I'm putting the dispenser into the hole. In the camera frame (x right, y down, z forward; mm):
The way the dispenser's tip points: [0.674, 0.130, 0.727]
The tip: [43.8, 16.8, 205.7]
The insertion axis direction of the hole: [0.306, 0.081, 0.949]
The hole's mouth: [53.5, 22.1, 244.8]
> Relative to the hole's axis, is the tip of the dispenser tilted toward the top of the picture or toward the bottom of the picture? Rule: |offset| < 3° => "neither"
down

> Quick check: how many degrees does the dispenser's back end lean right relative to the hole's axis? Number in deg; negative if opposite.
-25

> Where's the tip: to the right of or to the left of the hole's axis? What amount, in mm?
right, 3 mm

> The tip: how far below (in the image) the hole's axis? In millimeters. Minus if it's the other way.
-2
